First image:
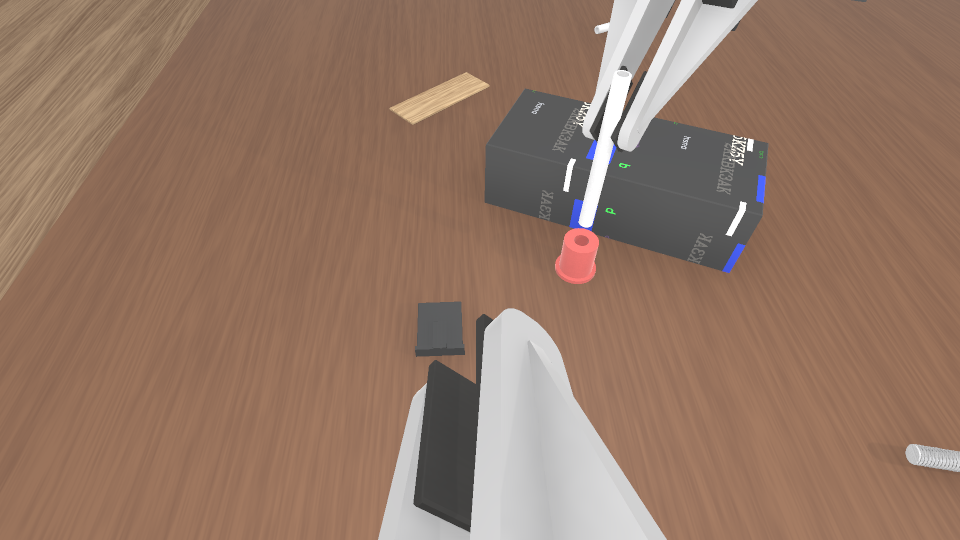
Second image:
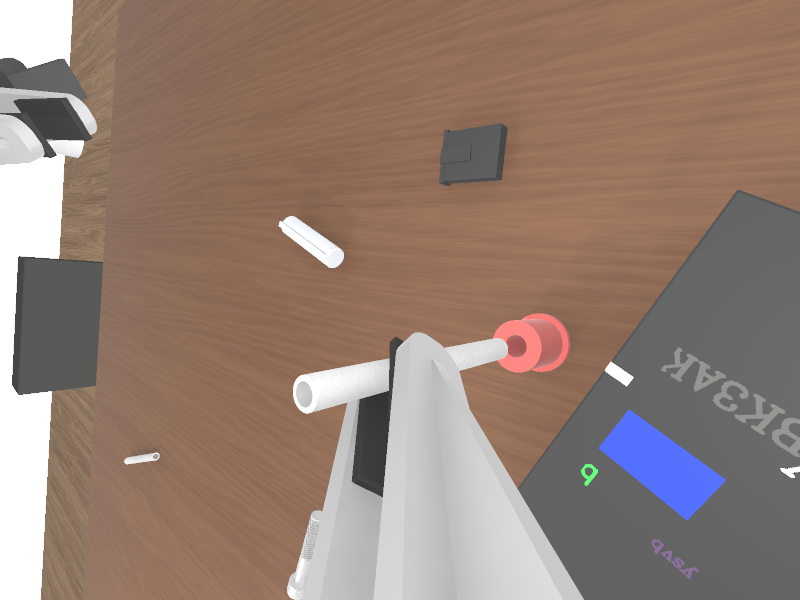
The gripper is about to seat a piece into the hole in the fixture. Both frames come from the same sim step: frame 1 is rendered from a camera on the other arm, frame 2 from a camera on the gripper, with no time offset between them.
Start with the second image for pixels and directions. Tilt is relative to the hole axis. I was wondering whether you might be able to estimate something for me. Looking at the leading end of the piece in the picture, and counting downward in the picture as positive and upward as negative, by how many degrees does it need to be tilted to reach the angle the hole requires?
+2°
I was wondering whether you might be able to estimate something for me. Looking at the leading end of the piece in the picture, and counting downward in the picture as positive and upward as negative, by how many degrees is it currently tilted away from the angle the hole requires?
-2°
